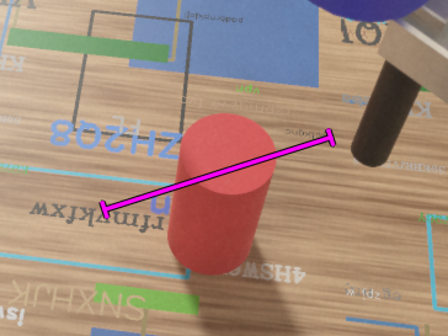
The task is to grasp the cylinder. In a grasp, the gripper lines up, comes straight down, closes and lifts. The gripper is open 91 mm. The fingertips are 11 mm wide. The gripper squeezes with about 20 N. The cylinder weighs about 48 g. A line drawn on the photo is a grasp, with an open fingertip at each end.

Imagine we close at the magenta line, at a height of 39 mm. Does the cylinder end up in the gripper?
Yes.
